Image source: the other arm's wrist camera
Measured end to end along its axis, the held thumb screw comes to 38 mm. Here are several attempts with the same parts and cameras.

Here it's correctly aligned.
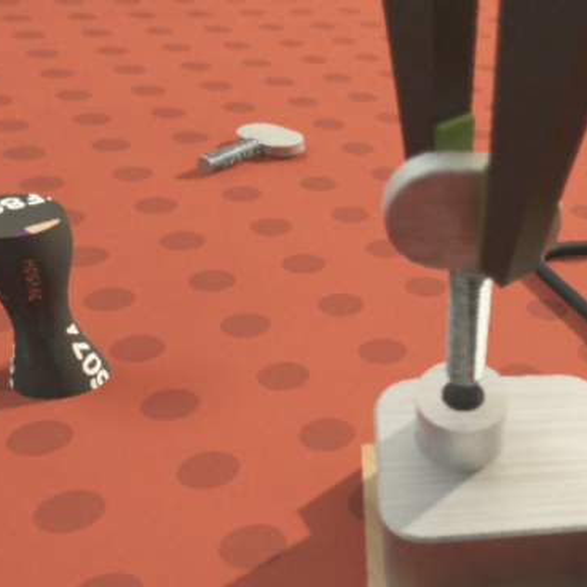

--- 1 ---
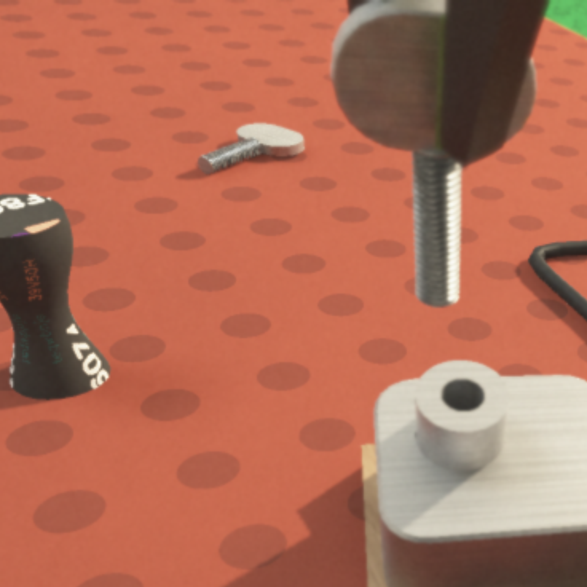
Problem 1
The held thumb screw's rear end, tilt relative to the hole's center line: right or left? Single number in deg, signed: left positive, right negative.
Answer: 1.4
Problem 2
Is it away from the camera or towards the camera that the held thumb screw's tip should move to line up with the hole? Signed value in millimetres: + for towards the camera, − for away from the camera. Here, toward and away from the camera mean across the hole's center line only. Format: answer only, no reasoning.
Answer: -1
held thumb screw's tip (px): [437, 295]

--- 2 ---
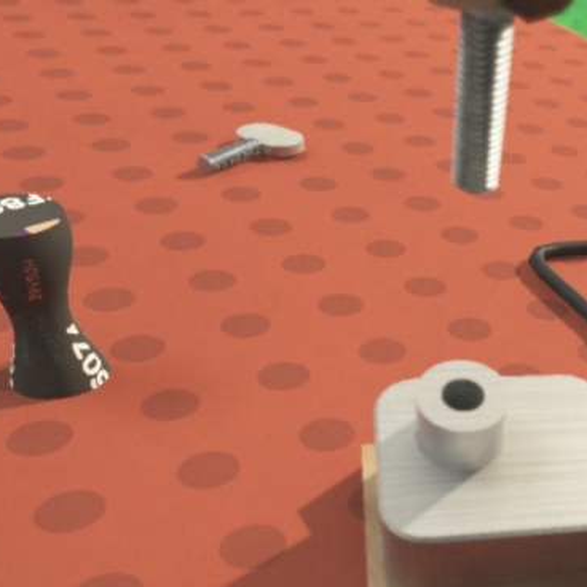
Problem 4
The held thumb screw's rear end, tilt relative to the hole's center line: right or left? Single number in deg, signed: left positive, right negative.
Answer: -0.7
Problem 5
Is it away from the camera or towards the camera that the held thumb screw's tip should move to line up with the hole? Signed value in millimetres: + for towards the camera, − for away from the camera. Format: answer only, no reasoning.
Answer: 3
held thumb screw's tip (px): [474, 181]

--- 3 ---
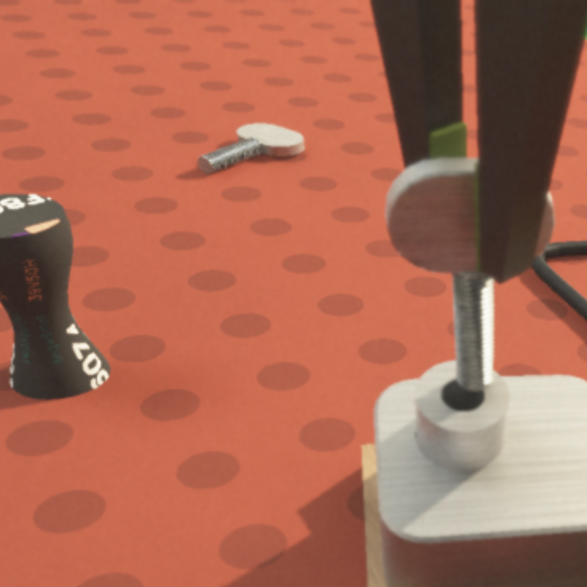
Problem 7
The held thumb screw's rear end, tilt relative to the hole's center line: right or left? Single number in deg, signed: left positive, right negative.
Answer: 4.0
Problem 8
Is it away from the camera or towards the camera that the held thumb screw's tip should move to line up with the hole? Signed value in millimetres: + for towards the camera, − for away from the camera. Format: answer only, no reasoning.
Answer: 3
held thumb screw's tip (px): [475, 378]

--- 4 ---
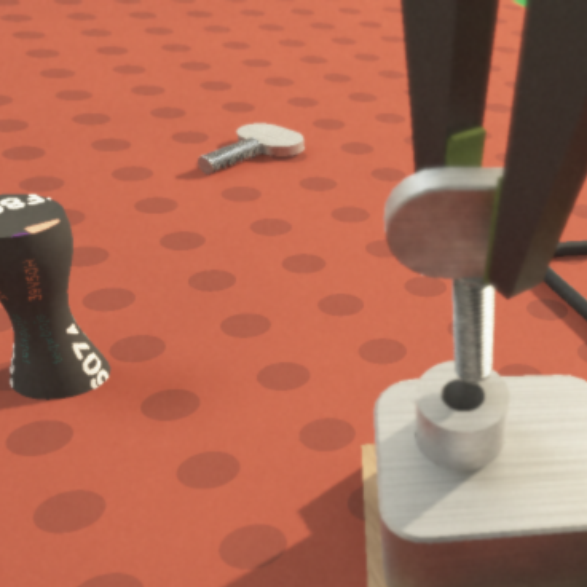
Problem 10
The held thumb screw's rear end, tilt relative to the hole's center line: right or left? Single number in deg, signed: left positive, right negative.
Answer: 2.4
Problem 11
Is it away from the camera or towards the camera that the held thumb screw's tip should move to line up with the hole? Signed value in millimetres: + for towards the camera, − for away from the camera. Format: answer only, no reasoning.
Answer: 3
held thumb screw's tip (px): [473, 369]

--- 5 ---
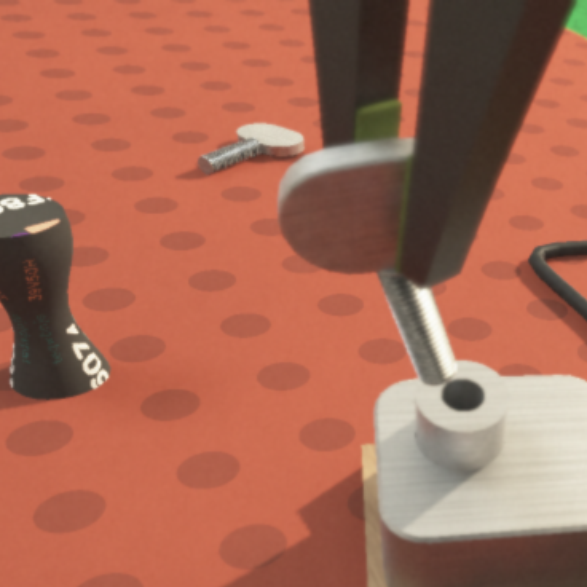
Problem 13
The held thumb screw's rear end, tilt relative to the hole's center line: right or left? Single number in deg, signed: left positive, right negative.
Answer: 14.0
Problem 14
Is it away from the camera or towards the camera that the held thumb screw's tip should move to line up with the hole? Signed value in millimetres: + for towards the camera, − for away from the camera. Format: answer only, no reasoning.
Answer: -4
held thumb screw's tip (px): [437, 371]

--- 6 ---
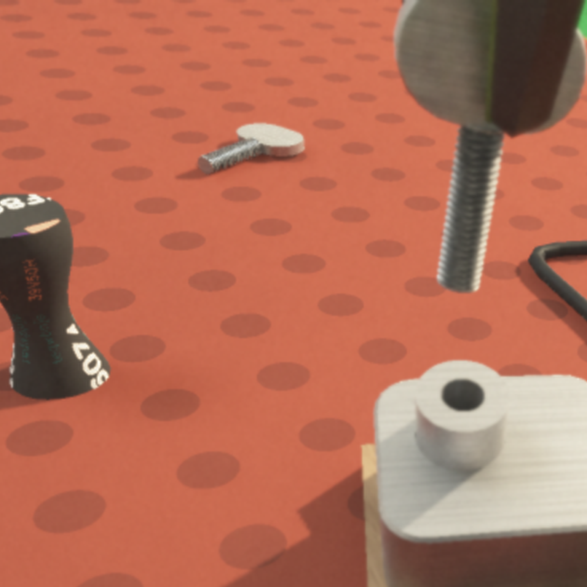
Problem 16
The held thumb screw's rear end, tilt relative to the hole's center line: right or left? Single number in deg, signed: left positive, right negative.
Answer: -5.2
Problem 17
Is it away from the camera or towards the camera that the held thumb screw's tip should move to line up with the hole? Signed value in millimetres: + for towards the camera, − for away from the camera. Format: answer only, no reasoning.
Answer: 1
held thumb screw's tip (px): [457, 283]

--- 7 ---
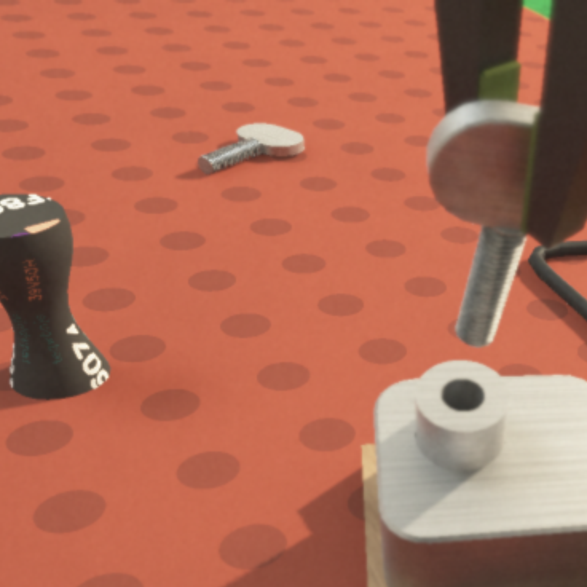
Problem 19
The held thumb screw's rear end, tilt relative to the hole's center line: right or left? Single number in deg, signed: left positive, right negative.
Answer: -8.0
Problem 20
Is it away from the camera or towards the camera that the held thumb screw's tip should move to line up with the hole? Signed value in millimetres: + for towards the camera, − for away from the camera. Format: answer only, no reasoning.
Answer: 1
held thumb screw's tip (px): [474, 333]
